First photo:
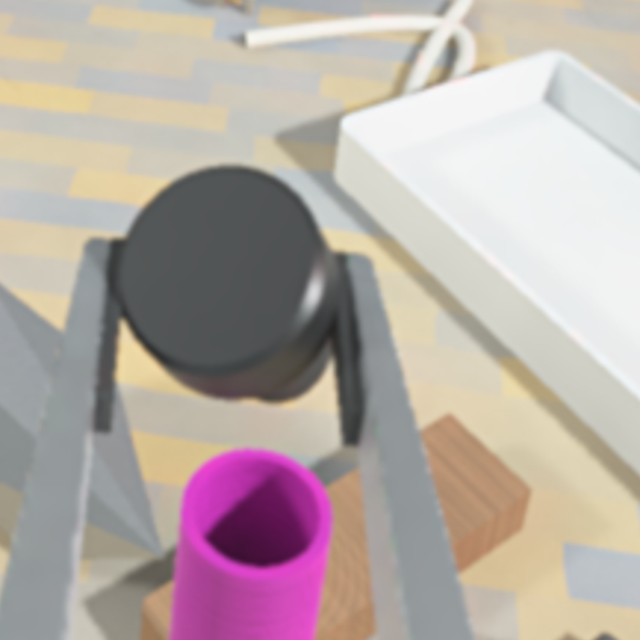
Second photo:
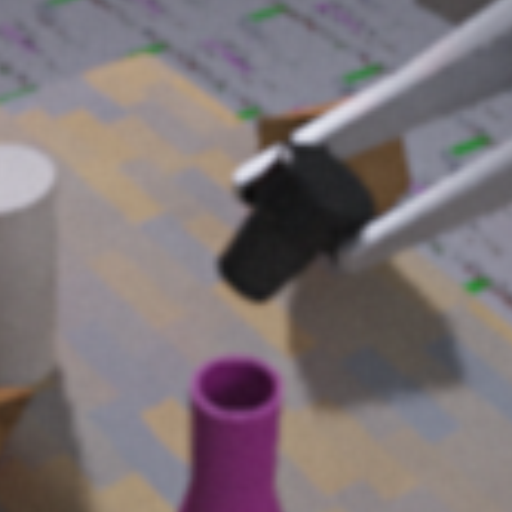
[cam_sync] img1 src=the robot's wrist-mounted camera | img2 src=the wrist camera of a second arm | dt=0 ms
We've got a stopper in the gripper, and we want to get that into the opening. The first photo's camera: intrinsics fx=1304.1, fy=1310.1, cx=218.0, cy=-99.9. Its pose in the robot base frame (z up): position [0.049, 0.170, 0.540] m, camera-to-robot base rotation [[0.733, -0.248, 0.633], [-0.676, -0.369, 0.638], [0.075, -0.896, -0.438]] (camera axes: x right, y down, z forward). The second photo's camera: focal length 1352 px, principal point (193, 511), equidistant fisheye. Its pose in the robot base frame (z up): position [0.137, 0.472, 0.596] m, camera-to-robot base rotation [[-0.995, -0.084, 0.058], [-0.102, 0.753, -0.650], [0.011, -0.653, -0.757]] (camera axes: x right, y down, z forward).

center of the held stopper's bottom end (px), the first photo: (277, 346)
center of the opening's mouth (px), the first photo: (256, 510)
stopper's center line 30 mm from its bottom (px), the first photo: (218, 265)
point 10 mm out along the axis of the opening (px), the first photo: (263, 459)
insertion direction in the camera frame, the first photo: [-0.08, 0.90, 0.44]
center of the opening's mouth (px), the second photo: (237, 385)
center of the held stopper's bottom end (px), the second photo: (243, 280)
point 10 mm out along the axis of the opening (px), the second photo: (238, 353)
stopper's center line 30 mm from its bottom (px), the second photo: (330, 180)
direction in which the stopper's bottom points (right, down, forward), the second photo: [-0.56, 0.59, 0.58]
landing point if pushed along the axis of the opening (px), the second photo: (238, 384)
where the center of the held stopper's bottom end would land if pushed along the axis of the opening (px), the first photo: (256, 512)

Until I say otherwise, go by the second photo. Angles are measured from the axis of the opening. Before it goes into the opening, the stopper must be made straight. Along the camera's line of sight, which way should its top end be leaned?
Toward the camera

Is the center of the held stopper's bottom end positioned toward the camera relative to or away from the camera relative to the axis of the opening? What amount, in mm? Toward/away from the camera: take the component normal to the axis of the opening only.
0 mm

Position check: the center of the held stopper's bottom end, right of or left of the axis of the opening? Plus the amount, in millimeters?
0 mm

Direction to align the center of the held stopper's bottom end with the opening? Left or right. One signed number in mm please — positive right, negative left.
0

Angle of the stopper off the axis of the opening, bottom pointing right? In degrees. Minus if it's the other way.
-33

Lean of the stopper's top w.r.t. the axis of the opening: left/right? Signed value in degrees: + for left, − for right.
-33
